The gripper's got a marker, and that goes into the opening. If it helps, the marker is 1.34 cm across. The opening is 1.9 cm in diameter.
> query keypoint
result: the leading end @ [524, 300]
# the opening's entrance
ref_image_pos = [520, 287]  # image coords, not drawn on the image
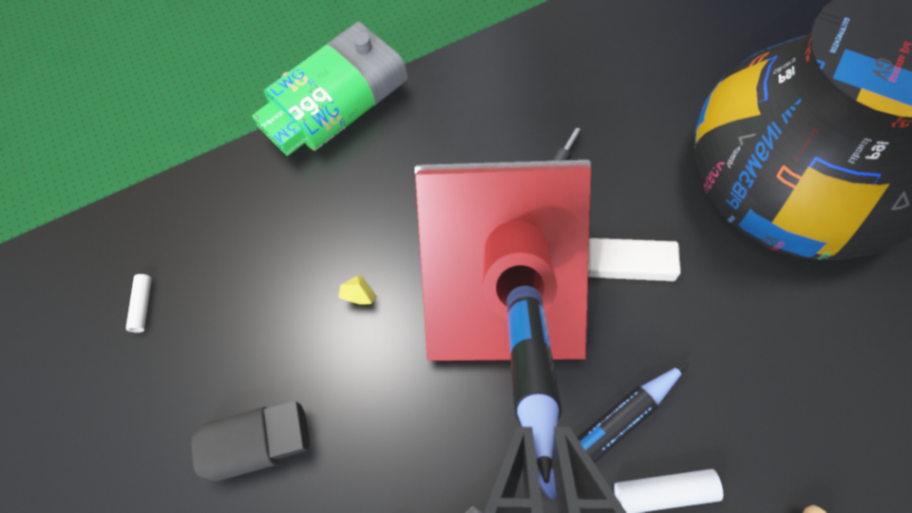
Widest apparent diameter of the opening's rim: 49 px
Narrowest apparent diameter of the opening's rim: 45 px
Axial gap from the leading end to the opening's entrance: 8.1 mm
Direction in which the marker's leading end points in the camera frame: [0.04, -0.41, 0.91]
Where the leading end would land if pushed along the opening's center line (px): [523, 292]
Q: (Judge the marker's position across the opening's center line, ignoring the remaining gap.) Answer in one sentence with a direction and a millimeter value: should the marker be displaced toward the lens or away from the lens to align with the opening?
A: It should be displaced 2.1 mm toward the lens.
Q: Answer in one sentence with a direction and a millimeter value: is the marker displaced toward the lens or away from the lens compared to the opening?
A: It is displaced 2.1 mm away from the lens.
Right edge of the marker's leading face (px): [539, 298]
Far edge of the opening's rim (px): [522, 309]
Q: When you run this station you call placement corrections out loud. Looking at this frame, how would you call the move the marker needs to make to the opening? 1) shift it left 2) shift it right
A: 1
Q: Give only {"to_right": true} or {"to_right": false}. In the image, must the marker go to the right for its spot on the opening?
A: {"to_right": false}
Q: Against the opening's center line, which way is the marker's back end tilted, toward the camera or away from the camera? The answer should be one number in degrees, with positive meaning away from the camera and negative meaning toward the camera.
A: 6
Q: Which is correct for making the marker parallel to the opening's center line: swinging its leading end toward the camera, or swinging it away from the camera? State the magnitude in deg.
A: Away, 6°
